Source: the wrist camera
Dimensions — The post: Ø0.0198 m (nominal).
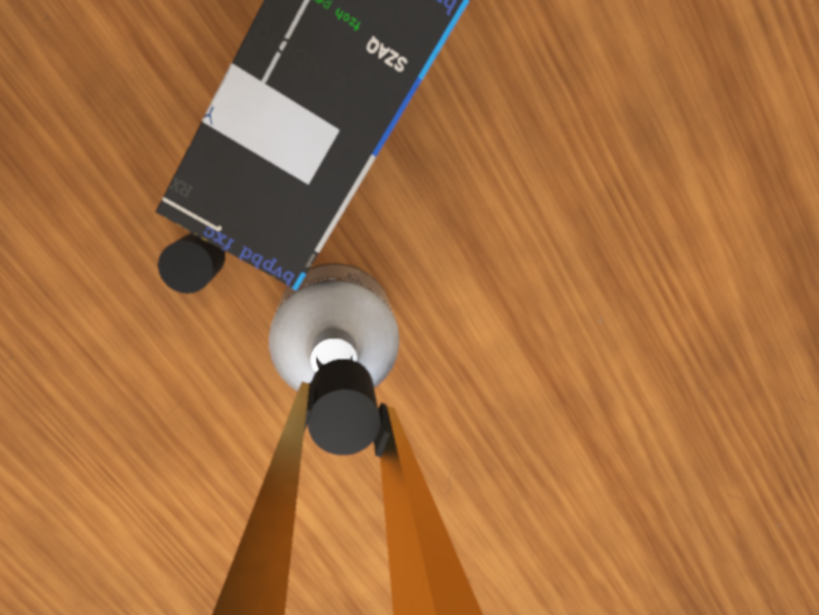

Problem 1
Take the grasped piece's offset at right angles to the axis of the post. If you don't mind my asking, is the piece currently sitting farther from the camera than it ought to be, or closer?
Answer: farther

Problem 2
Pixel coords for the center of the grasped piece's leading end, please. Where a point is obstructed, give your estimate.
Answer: (342, 387)

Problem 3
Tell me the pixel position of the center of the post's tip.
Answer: (334, 360)

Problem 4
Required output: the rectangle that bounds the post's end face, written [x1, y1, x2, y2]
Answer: [310, 338, 357, 381]

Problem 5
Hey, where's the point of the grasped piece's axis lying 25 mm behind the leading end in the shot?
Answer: (344, 422)

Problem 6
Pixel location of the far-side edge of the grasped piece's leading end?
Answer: (342, 415)

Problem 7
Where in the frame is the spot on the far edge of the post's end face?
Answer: (334, 381)

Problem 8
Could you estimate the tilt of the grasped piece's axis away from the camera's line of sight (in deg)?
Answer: 27.8°

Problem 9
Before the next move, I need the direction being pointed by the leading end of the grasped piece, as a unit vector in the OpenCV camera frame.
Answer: [-0.05, -0.21, 0.98]

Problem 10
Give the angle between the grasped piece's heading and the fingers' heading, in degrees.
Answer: 2.4°

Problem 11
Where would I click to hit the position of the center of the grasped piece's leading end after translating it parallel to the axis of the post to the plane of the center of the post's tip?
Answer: (341, 368)
